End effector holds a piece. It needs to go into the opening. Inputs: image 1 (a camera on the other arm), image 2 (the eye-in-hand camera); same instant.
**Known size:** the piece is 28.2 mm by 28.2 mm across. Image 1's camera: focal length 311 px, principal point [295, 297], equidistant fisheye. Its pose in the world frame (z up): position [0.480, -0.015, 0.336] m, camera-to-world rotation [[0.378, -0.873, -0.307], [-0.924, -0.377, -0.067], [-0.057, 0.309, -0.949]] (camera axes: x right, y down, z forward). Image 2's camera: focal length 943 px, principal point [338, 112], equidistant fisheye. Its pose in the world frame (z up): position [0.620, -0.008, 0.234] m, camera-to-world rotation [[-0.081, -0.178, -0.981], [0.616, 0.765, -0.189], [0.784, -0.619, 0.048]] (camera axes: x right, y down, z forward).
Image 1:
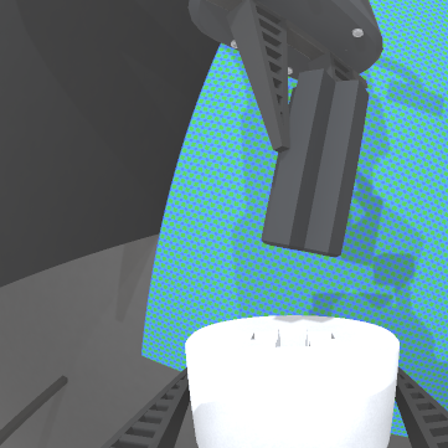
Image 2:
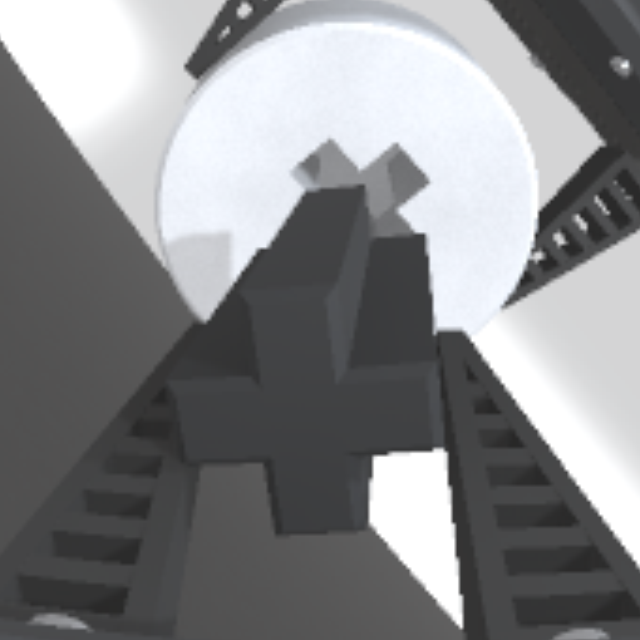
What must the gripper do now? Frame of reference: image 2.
Tilt the piece's rear end 4 deg right and 10 deg farther from the camera, pivoting on its leading end. Turn it 34 deg counterclockwise, as seen from its rear end. Shift the piece 3.1 mm right and 0.6 mm farther from the camera. Then push it straight in.
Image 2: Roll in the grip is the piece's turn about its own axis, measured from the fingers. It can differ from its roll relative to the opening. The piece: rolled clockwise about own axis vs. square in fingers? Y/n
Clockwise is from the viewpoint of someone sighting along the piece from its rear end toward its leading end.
No
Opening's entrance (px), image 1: [292, 335]
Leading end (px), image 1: [299, 250]
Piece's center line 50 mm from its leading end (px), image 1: [324, 120]
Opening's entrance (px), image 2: [357, 207]
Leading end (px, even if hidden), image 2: [345, 268]
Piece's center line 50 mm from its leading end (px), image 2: [317, 371]
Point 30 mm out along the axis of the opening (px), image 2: [363, 269]
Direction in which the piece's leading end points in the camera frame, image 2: [0.07, -0.08, 0.99]
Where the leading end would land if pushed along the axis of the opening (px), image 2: [342, 206]
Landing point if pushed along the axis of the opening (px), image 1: [299, 334]
